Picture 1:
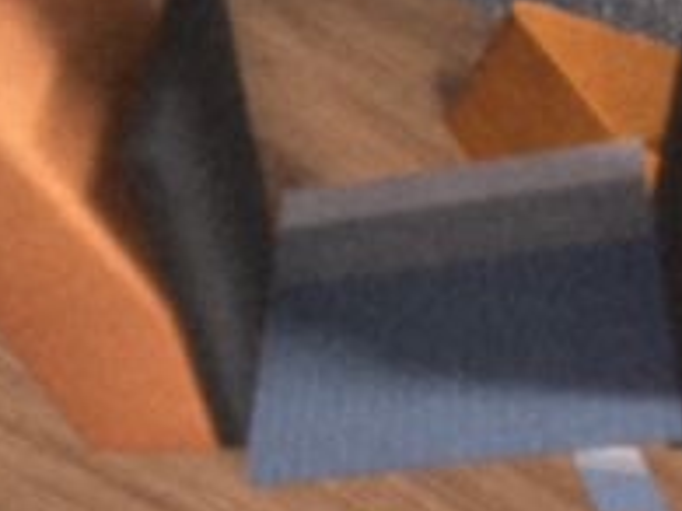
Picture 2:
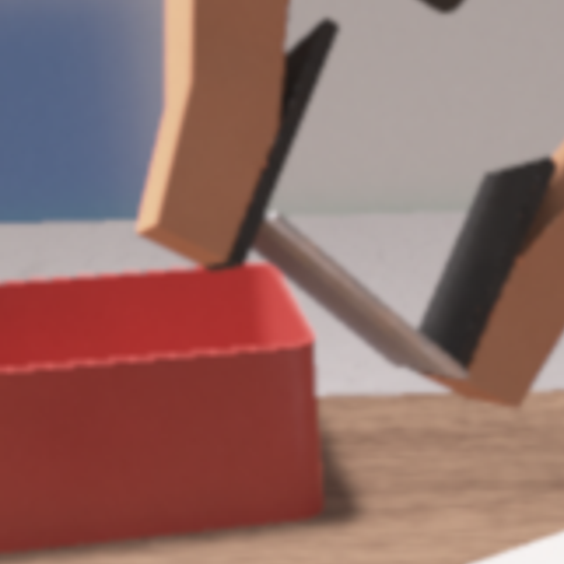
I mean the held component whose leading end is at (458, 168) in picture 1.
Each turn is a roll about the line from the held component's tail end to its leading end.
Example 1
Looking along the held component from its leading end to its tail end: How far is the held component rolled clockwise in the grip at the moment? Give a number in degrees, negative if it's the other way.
12
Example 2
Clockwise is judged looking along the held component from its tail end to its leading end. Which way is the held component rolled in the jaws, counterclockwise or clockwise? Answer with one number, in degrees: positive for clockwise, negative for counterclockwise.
-12
